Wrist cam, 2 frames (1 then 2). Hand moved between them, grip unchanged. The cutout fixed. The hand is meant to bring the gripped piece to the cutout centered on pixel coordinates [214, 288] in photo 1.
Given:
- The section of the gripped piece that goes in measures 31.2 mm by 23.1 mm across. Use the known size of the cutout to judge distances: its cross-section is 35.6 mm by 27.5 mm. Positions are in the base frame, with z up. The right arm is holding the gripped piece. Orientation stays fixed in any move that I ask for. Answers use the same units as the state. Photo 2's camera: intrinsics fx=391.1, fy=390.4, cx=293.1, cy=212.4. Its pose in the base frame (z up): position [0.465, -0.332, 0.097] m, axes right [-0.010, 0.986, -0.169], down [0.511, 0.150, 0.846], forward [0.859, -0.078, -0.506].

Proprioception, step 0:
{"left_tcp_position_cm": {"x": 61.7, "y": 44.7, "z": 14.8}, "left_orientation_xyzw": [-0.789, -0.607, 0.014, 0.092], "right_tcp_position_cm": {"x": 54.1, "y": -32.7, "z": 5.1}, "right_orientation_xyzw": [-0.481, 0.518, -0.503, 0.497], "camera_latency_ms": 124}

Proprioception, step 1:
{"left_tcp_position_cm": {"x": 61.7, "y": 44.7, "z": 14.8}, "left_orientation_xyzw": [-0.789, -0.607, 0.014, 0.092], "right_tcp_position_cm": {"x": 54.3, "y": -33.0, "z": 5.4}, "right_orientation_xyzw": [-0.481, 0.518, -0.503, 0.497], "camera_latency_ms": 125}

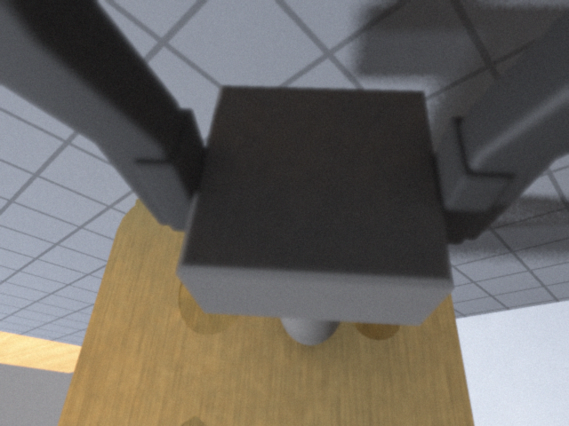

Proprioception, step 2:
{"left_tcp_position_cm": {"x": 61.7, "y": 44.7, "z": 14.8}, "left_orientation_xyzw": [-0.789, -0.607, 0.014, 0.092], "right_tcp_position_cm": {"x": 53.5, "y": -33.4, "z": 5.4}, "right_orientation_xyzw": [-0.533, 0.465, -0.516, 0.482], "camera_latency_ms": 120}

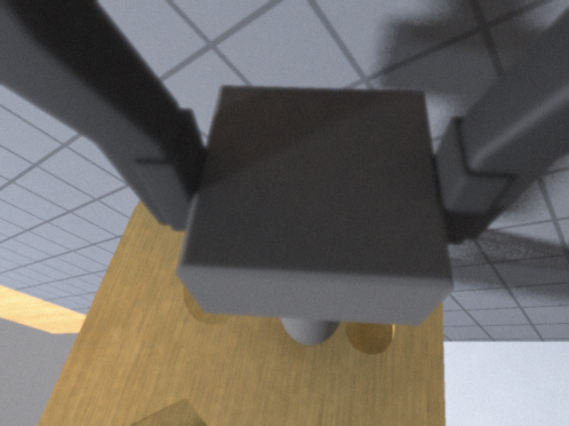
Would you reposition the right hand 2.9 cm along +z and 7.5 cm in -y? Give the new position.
{"x": 53.5, "y": -40.9, "z": 8.3}
